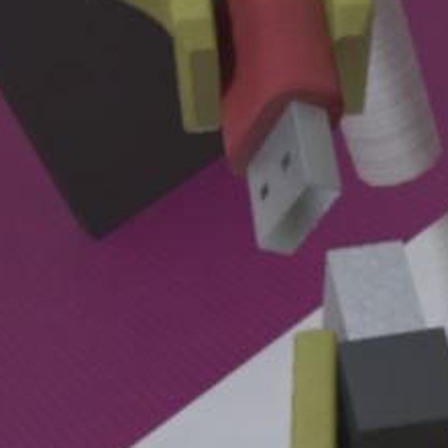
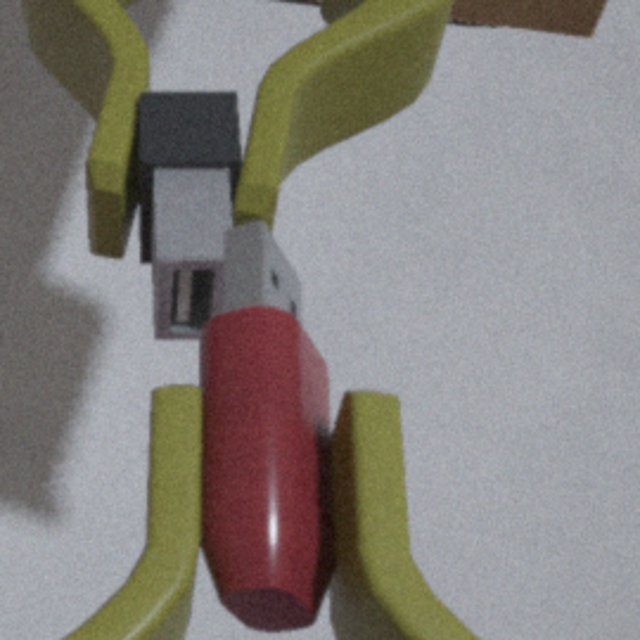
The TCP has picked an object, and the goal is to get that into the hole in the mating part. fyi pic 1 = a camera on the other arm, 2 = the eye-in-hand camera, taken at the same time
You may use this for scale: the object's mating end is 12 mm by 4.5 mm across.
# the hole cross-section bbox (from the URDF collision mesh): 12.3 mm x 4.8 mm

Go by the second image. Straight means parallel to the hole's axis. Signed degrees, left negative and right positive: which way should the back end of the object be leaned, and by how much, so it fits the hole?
+3°
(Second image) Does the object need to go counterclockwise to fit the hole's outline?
No
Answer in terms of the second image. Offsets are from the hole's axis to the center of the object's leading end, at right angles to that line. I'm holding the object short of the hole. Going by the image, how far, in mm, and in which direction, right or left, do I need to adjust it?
8.3 mm, left
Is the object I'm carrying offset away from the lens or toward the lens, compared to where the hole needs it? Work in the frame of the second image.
It's offset toward the lens.
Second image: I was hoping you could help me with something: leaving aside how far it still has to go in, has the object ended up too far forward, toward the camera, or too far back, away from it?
forward
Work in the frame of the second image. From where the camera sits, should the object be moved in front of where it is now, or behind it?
behind
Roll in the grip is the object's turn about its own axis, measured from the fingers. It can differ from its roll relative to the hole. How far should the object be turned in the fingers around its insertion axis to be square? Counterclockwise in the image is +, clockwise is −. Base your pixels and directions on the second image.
-27°
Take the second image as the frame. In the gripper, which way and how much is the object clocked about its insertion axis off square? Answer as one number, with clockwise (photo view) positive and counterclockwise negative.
-27°
